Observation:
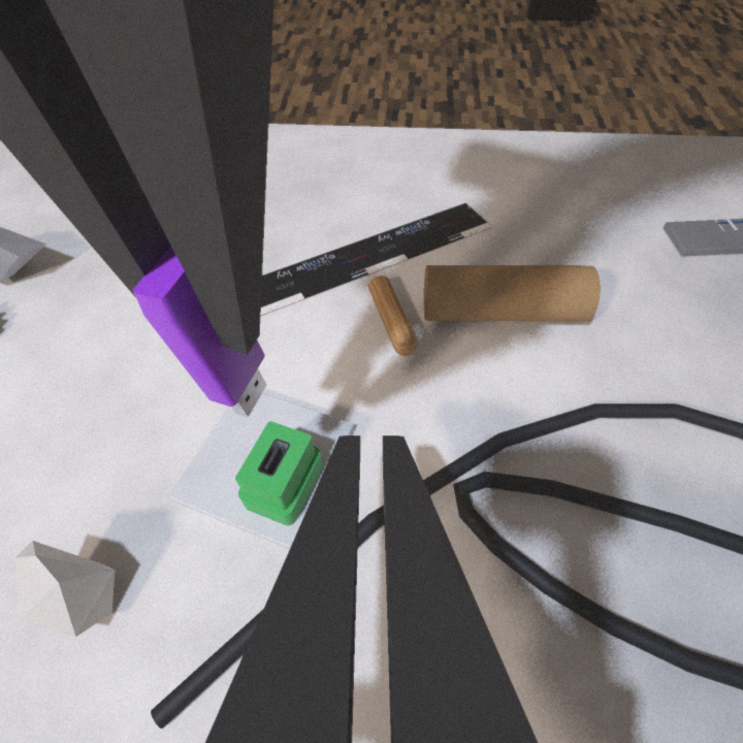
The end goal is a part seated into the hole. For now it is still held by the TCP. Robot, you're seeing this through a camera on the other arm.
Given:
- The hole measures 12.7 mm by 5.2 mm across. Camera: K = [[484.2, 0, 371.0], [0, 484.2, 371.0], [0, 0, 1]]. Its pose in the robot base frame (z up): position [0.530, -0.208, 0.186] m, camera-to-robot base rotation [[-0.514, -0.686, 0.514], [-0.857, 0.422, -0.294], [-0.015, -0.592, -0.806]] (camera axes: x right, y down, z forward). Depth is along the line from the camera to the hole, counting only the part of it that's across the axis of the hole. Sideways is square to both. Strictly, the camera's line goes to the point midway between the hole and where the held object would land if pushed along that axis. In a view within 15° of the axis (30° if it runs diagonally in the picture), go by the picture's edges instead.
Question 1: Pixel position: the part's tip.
[251, 399]
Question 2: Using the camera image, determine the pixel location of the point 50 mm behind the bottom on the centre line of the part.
[176, 279]
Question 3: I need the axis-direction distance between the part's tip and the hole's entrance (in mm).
36.8 mm
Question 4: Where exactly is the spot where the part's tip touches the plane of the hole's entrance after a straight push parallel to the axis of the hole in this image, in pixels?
[273, 454]
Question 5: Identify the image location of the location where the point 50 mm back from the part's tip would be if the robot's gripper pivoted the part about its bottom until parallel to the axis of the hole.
[202, 272]
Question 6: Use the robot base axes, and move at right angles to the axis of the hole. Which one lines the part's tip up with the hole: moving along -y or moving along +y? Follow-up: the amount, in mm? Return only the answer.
+y, 0.2 mm
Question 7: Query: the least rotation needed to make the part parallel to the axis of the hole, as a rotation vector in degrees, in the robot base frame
[6, -2, 0]
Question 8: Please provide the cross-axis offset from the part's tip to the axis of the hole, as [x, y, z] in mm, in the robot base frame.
[-0.9, 0.2, 0.0]
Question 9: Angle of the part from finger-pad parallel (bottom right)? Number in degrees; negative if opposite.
+10
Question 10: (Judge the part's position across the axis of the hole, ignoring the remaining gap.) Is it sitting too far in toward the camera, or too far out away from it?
Too far out away from it
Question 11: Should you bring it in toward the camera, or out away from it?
In toward the camera
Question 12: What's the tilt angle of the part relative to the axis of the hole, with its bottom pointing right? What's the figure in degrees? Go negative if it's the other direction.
+6
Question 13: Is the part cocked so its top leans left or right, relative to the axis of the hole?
left
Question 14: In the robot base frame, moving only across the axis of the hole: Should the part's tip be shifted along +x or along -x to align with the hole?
-x
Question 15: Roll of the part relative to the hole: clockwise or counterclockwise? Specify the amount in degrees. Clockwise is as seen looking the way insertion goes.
0 degrees
